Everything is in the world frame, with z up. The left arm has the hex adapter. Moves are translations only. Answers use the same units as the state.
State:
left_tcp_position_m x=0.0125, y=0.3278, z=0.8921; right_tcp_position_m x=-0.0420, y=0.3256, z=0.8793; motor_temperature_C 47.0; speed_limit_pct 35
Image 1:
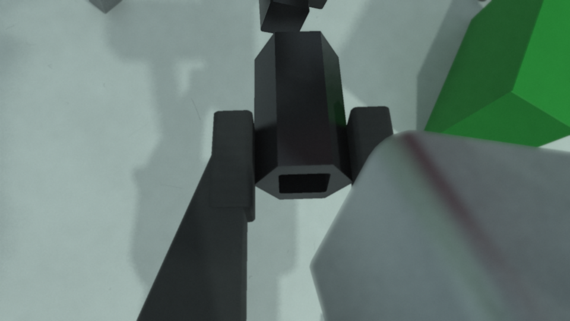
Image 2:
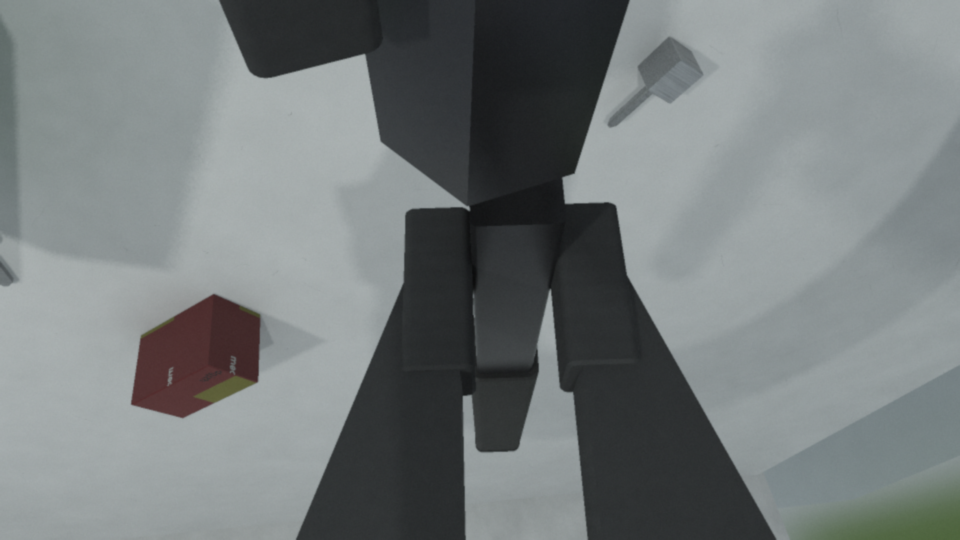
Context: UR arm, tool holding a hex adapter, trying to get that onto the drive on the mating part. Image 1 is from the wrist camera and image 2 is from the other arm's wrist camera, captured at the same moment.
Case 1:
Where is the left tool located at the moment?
x=0.0125, y=0.3278, z=0.8921
